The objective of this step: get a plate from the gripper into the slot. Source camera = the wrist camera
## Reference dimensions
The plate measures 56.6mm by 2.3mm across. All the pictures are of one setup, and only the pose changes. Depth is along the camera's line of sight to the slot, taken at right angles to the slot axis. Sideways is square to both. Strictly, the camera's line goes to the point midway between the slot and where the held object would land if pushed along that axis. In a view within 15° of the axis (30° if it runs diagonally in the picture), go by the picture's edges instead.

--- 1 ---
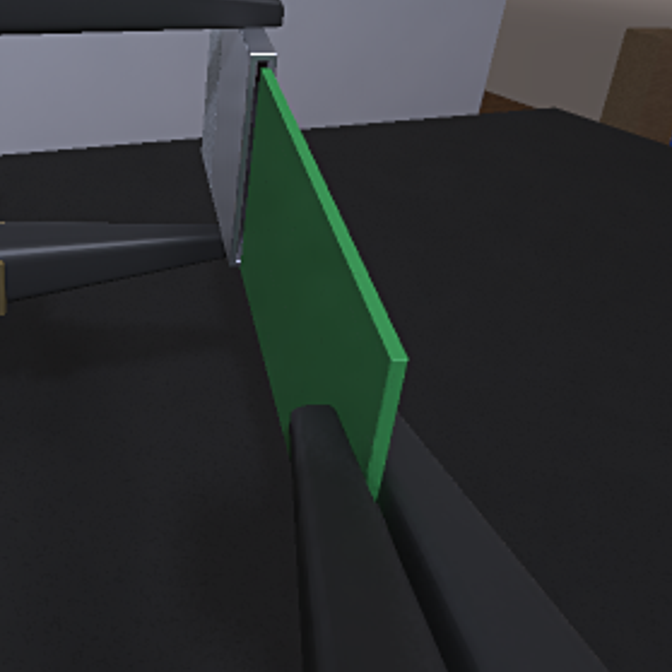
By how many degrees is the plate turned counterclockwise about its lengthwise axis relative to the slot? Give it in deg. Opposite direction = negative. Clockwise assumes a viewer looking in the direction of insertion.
0

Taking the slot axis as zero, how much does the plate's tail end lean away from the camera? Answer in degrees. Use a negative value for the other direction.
0

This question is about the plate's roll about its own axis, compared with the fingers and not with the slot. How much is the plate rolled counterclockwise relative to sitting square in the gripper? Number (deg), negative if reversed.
0

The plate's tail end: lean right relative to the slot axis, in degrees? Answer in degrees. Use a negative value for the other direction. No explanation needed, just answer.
0

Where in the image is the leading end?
[254, 173]

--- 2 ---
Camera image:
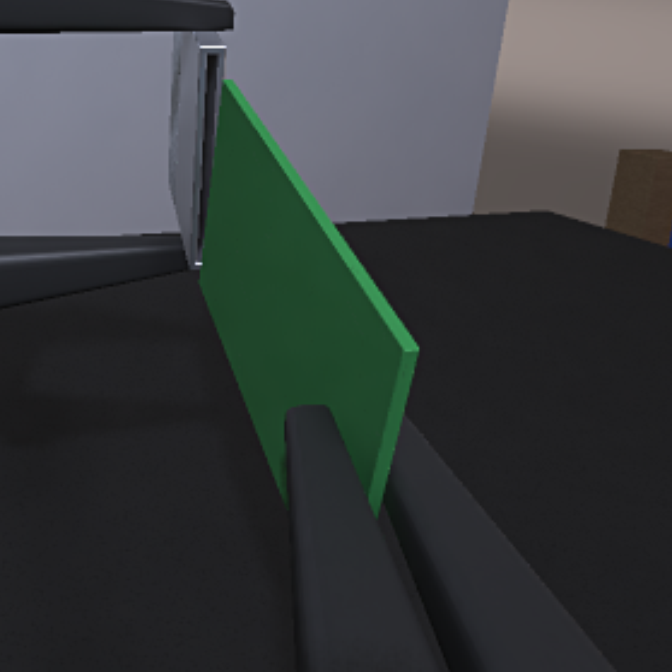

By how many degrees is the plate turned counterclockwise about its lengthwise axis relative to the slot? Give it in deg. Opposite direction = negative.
-2

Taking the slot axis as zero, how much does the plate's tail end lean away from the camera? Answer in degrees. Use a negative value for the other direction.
8

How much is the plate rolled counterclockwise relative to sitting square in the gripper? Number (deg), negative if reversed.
-2

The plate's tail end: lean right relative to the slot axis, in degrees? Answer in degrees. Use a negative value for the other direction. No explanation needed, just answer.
4

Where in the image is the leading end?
[214, 186]

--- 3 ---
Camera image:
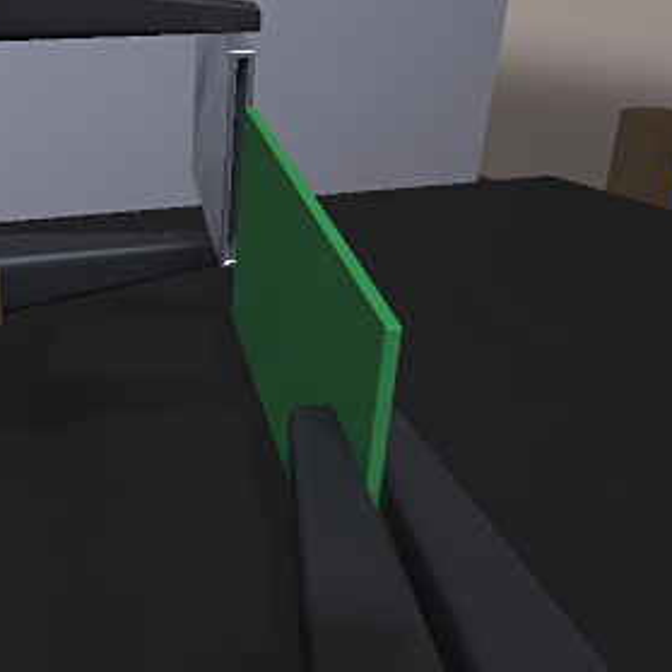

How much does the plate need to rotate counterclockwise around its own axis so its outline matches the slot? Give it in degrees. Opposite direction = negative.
1

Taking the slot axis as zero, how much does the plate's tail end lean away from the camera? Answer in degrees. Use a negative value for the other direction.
-1

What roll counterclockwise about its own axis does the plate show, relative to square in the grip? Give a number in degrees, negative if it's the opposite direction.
0

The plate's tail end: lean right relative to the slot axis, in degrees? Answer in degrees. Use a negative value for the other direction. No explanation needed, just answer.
2

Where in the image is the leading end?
[242, 214]
